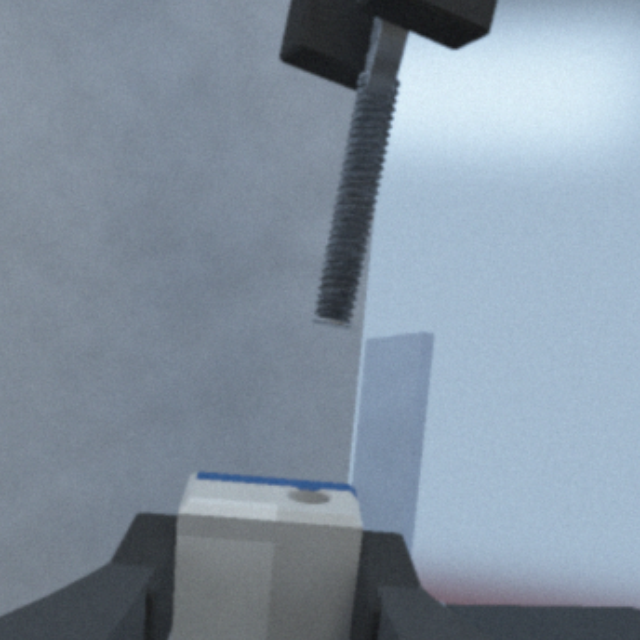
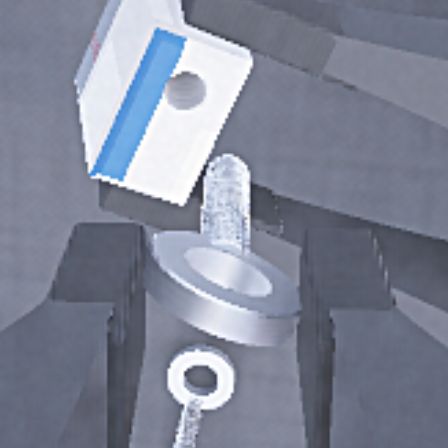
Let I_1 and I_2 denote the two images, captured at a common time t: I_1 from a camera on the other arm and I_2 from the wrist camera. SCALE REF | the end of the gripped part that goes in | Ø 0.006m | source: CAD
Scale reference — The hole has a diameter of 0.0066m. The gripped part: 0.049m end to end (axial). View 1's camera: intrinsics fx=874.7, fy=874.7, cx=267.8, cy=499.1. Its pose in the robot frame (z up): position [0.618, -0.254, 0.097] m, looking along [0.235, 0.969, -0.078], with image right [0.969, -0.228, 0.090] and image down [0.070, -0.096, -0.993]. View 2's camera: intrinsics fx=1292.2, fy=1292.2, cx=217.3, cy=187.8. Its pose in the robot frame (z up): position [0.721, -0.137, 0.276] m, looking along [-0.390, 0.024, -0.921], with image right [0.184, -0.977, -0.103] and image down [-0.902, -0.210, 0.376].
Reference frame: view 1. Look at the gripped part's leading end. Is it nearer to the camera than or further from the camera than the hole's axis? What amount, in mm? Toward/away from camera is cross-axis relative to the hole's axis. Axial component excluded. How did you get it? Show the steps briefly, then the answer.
View 1: leading end at (331, 325), hole at (308, 495)
View 2: leading end at (227, 174), hole at (185, 92)
Let g be the gap along the axis, d the offset away from view 1's camera, and s the offset to the right in view 1
s ≈ 0.9 mm
In view 1 it looks 24.1 mm out along the axis: 0.94 g + 0.35 d = 24.1
In view 2 it looks 12.4 mm out along the axis: 0.44 g - 0.6 d - 0.66 s = 12.4
Solving: g = 26.5 mm, d = -2.2 mm
=> nearer, 2.2 mm
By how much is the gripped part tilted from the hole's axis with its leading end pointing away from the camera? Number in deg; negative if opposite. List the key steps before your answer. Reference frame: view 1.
If it were straight, the gripped part would be seen about 81° from end-on
It's seen about 95° from end-on
Its rear end leans 95 - 81 = 14° further from the camera, so its leading end points nearer to the camera
=> -14
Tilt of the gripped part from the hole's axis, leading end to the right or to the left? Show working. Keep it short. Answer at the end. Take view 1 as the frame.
Leading end at (331, 325)
30 mm back along its center line: (374, 105)
If it were straight, that would be at (354, 91)
The difference has a component of 22.5 px to the right
At about 7.57 px/mm, that's 22.5 / 7.57 = 3.0 mm
Its rear end leans asin(3.0 / 30) = 6° that way, so its leading end points to the left
=> left
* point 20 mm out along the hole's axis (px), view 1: (321, 367)
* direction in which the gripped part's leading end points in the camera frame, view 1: [-0.19, 0.97, 0.12]
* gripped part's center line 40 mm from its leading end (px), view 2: (222, 287)
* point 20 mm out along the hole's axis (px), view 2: (204, 152)
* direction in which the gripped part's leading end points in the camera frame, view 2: [0.02, -0.31, 0.95]
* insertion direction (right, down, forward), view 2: [-0.15, -0.49, 0.86]
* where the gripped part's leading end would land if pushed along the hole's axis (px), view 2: (199, 92)
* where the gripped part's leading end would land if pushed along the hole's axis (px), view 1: (313, 500)
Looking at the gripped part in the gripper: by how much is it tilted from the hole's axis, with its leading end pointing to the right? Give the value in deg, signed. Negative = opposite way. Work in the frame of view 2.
6
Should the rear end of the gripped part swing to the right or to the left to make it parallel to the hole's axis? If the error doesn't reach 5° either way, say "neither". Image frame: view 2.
right
